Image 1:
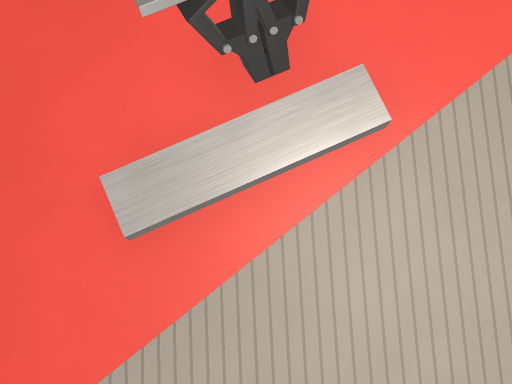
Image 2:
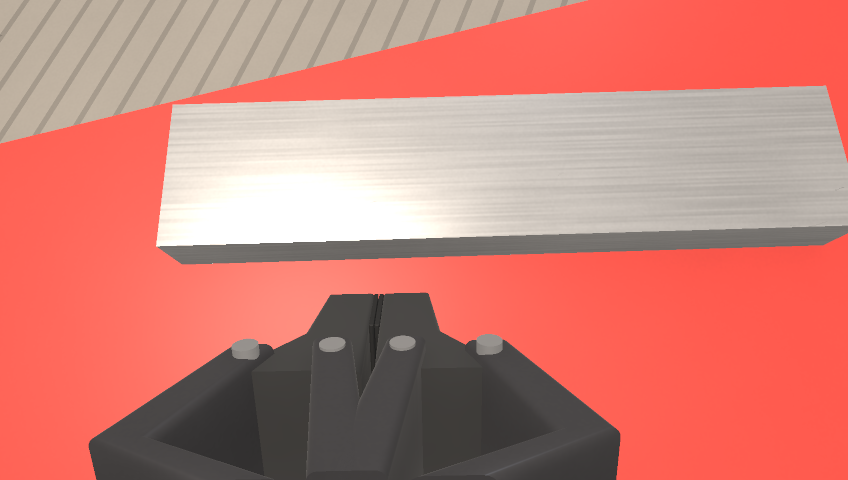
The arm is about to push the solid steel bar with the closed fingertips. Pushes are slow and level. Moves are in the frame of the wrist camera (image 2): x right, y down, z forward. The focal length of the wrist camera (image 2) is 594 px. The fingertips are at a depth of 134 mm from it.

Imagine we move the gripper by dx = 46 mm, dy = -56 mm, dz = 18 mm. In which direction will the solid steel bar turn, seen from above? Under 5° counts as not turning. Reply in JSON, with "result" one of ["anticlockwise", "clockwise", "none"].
{"result": "none"}

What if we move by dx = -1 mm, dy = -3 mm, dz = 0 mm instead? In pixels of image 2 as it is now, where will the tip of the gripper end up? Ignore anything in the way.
[374, 324]
